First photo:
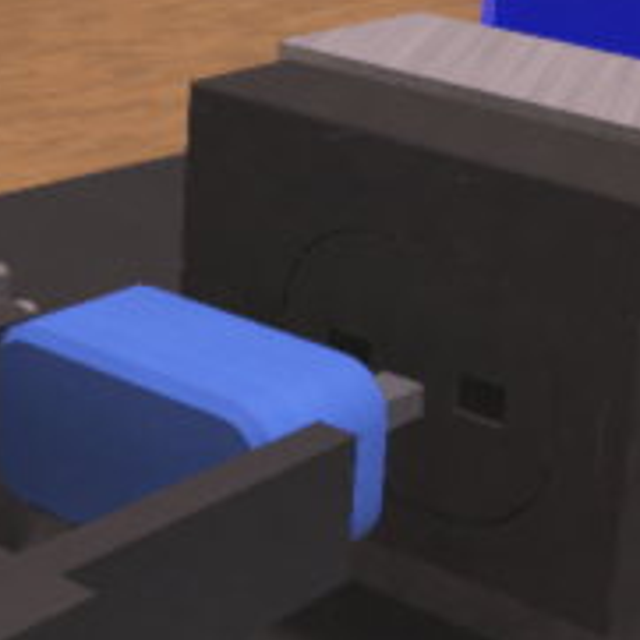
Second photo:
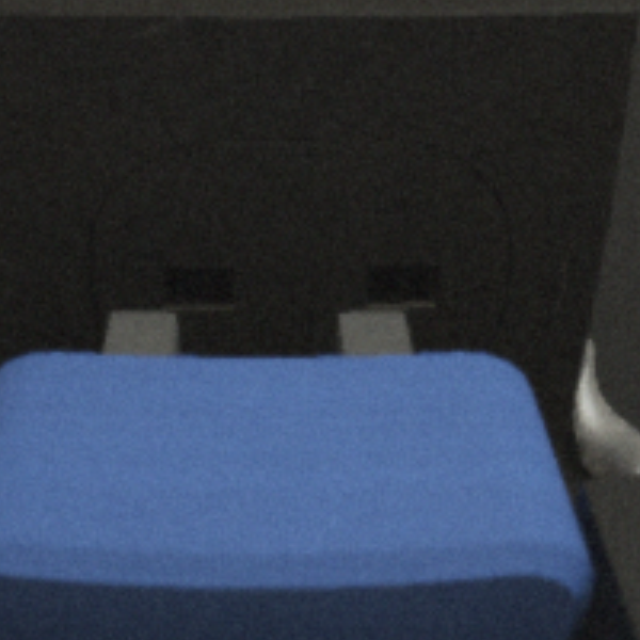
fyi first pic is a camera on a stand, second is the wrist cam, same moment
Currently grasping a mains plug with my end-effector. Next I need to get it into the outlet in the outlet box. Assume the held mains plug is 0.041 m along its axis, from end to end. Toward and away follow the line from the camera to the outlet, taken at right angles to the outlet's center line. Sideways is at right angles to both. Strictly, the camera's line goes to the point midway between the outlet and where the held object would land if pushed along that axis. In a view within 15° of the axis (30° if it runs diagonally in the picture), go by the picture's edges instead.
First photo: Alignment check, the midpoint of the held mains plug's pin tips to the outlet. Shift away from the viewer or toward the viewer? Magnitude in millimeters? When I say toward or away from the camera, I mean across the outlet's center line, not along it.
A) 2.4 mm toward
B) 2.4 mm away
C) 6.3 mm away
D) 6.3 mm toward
A
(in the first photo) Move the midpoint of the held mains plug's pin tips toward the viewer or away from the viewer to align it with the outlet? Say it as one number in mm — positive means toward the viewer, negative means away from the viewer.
2.4
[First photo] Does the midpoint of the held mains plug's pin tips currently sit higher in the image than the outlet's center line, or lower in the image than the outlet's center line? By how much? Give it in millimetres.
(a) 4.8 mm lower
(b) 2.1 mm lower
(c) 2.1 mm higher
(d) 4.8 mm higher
d
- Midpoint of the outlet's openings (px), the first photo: (411, 376)
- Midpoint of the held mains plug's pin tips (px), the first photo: (337, 368)
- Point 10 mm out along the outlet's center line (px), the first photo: (365, 396)
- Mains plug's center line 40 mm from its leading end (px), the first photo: (123, 458)
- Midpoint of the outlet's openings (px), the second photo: (301, 289)
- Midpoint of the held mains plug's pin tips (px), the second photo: (257, 326)
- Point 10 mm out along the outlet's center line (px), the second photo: (305, 345)
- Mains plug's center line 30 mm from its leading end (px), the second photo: (257, 558)
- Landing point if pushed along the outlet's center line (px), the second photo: (257, 269)
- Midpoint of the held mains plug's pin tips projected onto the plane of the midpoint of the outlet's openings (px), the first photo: (384, 348)
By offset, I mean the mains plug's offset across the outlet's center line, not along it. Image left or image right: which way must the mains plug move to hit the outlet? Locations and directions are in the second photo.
Image right
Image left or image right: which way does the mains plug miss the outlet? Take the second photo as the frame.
Image left
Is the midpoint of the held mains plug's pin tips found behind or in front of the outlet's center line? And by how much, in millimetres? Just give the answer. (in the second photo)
In front, 2.8 mm
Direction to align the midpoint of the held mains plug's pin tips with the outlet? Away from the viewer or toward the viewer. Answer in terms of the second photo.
Away
